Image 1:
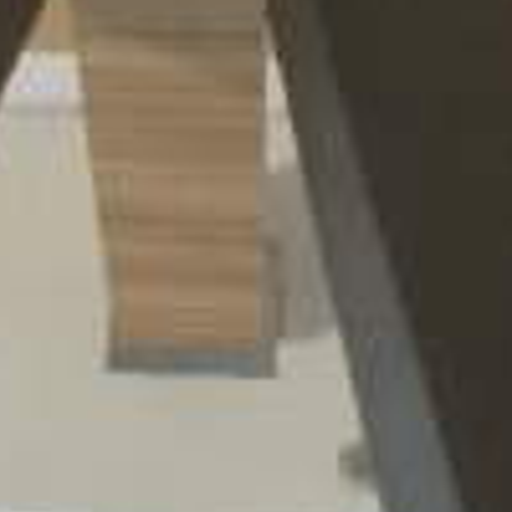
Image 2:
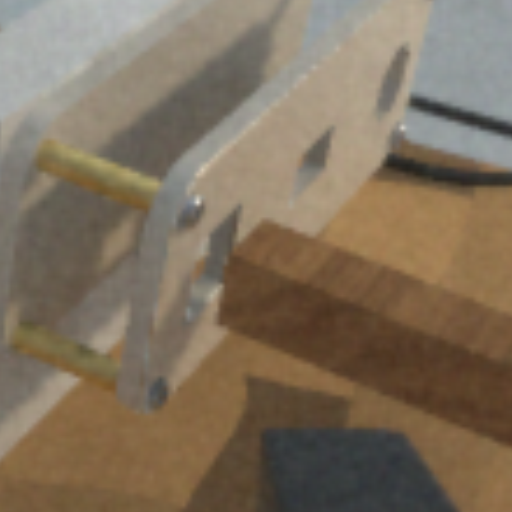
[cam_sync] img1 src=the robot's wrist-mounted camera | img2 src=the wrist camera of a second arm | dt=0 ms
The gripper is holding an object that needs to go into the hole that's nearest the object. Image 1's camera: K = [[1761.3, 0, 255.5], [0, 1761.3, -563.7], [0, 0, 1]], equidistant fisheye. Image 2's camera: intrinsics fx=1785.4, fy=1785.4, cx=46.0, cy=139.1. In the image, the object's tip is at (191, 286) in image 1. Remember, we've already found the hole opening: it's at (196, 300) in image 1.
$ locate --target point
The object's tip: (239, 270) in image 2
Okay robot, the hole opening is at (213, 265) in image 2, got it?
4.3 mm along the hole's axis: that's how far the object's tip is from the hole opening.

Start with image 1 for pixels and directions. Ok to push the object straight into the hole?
Yes. It's lined up and straight, so push it straight in.
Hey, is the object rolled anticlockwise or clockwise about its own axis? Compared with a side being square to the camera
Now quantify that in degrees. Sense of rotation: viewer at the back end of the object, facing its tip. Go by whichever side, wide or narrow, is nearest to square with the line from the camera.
5° clockwise
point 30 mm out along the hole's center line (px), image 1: (185, 134)
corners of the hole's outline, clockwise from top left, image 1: (122, 231), (277, 235), (275, 371), (111, 367)
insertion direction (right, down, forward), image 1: [0.00, 0.82, 0.57]
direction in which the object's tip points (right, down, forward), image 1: [0.00, 0.82, 0.57]
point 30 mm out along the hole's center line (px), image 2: (393, 337)
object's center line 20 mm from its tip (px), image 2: (359, 319)
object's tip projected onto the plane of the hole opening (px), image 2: (214, 260)
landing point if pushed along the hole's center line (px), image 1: (193, 306)
